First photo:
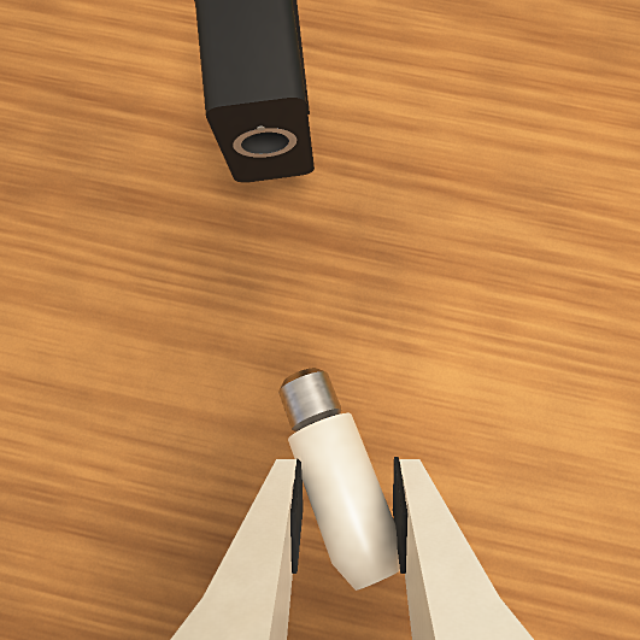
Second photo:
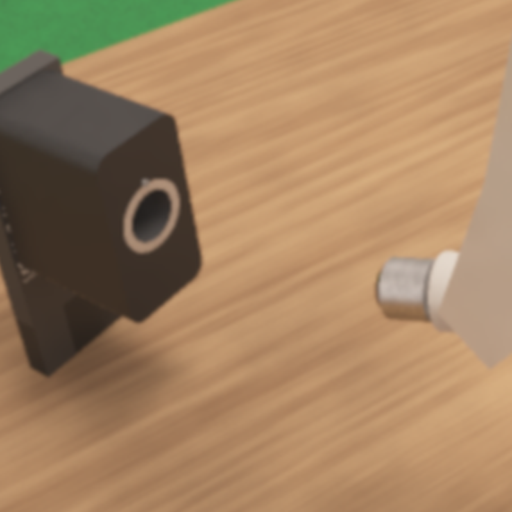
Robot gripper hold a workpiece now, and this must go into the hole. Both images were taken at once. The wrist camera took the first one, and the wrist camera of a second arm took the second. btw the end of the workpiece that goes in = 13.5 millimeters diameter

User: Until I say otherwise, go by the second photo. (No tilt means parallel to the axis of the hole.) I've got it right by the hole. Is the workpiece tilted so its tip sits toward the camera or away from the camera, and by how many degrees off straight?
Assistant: Tip toward the camera, 2.5°
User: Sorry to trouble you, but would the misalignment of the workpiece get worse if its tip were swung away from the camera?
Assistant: No
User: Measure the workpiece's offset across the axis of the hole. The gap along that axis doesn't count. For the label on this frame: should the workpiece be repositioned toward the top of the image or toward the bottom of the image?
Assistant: Bottom
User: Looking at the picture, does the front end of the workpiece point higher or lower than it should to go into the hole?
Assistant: lower
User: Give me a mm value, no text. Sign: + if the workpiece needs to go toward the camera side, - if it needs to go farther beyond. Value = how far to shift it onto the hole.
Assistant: -2.7
